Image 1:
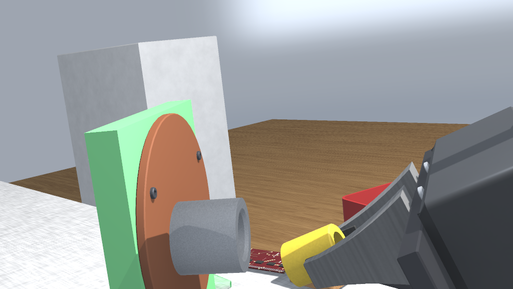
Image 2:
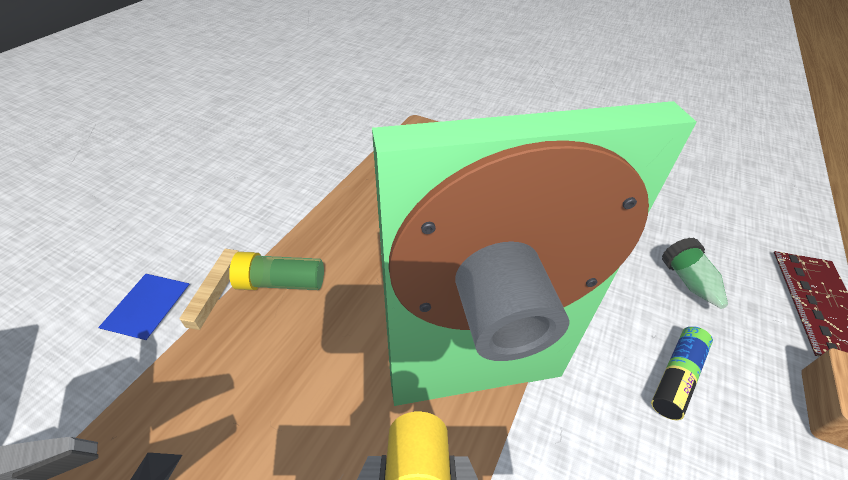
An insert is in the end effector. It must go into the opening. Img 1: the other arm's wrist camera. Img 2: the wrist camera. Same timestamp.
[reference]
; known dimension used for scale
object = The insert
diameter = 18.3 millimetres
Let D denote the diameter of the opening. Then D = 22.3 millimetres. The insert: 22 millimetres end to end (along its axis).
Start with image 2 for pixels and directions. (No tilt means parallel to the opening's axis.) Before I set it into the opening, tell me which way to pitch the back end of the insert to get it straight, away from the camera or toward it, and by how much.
Away from the camera by 24.9°
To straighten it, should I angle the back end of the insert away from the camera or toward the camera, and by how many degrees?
Away from the camera, 24.9 degrees
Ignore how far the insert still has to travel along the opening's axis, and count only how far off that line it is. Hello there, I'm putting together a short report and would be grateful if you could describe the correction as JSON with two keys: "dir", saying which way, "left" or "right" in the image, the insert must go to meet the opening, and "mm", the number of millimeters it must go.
{"dir": "right", "mm": 43.2}
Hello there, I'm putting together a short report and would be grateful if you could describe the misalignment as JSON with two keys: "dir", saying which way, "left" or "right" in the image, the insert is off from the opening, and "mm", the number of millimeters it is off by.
{"dir": "left", "mm": 43.2}
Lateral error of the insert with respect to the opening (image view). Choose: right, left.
Left
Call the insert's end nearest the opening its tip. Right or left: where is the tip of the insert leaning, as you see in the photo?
right
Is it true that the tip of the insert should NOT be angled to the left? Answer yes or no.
no
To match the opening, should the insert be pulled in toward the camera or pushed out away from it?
Pushed out
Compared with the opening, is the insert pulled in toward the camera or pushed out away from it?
Pulled in
